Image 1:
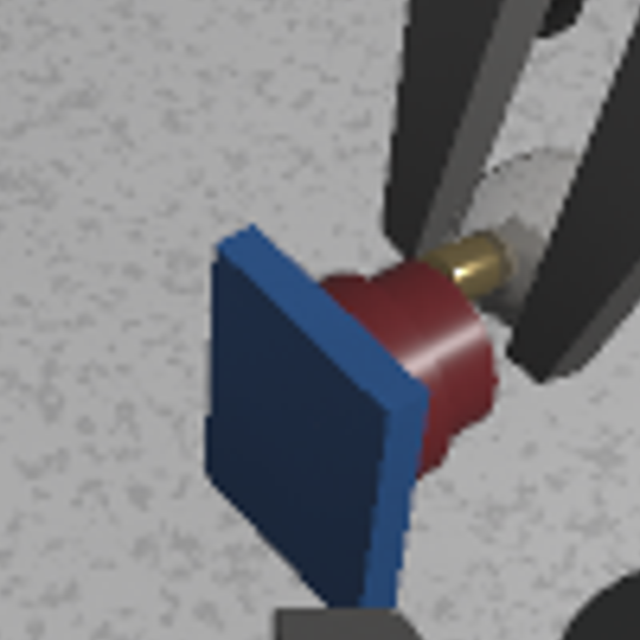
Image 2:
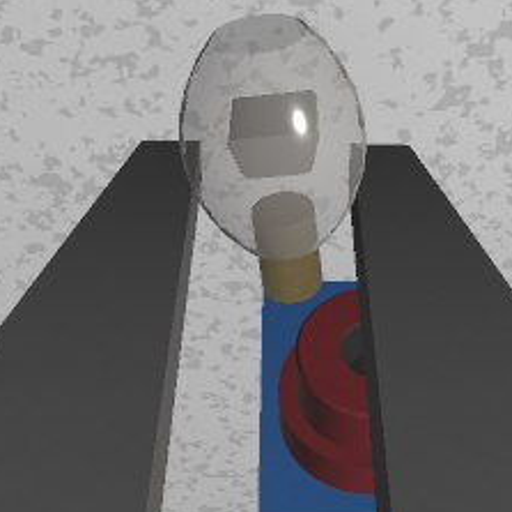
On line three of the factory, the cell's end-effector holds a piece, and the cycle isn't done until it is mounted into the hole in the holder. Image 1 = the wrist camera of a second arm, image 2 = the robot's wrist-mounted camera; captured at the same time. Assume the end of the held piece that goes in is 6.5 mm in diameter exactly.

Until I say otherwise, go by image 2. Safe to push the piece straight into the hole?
Not yet. Swing the piece's rear end 7° to the right and 13° toward the viewer, pivoting on its tip. Move the piece 9.3 mm to the right and 2.8 mm toward the viewer. Then guide it straight in.
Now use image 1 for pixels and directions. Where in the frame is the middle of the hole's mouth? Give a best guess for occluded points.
[440, 341]
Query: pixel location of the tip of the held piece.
[433, 283]
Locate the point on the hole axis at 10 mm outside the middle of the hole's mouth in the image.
[517, 300]
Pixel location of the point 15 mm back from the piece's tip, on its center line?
[525, 243]
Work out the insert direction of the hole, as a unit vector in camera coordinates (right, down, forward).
[-0.83, 0.45, -0.32]
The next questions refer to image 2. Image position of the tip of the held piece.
[292, 284]
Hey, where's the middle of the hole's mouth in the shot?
[376, 348]
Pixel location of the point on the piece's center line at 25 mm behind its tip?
[263, 73]
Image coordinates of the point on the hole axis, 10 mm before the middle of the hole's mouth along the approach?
[381, 291]
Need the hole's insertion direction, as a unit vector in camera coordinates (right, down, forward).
[0.03, 0.74, 0.68]
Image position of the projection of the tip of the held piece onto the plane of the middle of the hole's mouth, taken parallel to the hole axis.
[293, 324]
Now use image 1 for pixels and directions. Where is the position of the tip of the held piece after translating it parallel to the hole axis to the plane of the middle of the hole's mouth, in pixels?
[379, 311]
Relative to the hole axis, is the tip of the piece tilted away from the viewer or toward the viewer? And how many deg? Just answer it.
Toward, 15°
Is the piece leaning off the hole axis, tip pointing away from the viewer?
No
